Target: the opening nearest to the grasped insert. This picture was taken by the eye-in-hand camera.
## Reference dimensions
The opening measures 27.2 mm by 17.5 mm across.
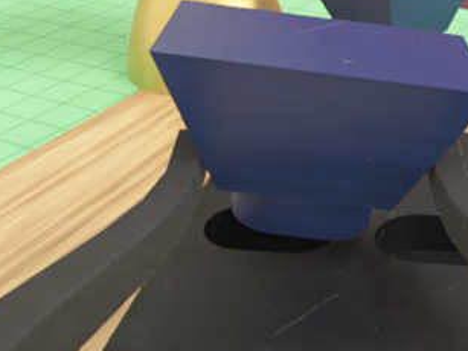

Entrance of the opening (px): (270, 227)
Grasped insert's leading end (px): (300, 217)
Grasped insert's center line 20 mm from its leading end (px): (313, 120)
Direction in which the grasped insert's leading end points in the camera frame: [-0.13, 0.93, 0.34]
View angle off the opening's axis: 59 deg
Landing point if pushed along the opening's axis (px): (301, 238)
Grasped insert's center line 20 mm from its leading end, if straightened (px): (294, 123)
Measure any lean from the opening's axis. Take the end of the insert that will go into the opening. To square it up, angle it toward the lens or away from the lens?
Away from the lens
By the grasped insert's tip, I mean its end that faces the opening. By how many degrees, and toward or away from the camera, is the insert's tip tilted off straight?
4 degrees, toward the camera.
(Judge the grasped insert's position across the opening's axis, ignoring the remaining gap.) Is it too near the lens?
Yes
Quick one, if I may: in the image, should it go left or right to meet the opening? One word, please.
left
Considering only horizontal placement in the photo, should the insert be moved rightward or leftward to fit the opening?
It should be moved leftward.
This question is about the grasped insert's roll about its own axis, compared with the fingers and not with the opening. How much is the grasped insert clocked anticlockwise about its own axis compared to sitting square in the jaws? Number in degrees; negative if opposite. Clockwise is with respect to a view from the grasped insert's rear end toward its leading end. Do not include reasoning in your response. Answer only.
0
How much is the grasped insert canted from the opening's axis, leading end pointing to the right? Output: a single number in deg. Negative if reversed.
-10
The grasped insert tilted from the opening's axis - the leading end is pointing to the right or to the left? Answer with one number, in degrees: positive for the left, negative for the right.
10
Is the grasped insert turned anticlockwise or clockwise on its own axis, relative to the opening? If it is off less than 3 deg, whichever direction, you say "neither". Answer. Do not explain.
Anticlockwise
